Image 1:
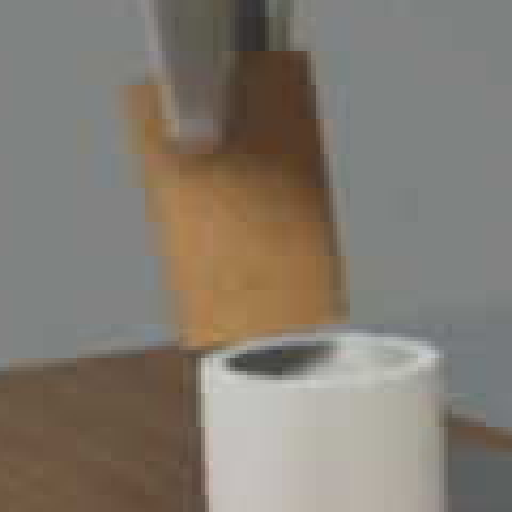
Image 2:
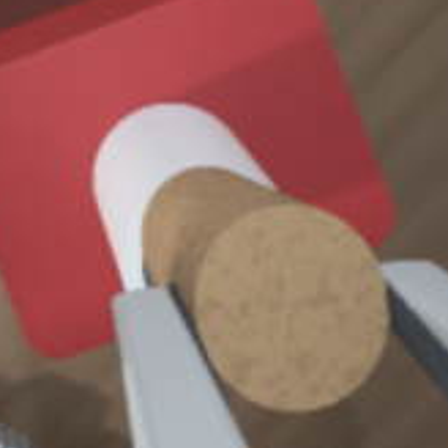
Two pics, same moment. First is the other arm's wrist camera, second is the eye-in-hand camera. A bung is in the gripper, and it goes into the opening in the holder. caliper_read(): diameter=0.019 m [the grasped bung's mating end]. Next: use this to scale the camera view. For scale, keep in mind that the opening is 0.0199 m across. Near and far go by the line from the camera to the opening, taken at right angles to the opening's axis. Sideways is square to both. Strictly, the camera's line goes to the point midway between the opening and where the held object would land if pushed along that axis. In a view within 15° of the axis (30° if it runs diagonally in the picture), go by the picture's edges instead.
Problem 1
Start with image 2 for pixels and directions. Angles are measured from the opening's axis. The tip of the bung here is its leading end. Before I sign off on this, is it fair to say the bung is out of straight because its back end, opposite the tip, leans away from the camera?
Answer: No

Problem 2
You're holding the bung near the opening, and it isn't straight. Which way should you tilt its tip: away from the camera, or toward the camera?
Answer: toward

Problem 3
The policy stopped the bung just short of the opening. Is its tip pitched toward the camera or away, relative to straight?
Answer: Its tip is pitched away from the camera.

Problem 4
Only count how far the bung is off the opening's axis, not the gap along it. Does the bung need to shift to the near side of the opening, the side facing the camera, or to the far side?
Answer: far

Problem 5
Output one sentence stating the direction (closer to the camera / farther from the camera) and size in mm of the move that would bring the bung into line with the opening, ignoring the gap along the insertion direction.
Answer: Move it 5.4 mm farther from the camera.

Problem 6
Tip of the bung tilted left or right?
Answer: Left

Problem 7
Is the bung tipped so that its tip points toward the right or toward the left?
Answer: Its tip points toward the left.

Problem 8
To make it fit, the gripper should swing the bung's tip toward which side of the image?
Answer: Right
